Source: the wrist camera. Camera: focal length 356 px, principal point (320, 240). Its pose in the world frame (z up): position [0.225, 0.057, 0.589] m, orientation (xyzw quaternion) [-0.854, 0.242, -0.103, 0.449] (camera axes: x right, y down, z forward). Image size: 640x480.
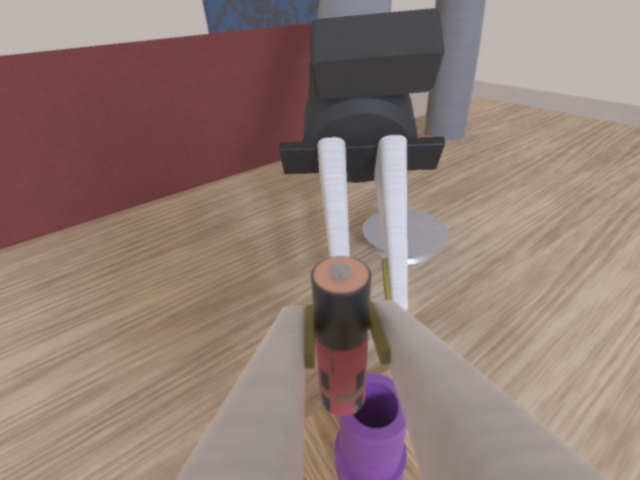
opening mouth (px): (373, 403)
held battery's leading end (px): (342, 394)
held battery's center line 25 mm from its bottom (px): (341, 342)
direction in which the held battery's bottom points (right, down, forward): [0.04, 0.82, 0.57]
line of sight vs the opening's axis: 30°
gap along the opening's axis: 11.0 mm
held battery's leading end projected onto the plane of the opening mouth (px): (342, 413)
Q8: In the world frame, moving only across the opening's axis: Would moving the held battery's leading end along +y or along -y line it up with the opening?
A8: -y
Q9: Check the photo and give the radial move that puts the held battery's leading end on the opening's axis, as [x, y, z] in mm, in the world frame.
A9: [10.8, -2.9, 0.0]
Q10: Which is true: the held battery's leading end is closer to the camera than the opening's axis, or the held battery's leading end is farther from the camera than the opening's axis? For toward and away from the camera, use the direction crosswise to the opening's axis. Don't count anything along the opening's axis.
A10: closer
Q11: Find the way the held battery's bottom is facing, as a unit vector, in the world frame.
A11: [0.00, 0.00, -1.00]
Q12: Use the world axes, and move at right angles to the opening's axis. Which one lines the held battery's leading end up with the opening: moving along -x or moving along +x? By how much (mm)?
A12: 10.8 mm +x
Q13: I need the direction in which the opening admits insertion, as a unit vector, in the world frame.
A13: [0.00, 0.00, -1.00]
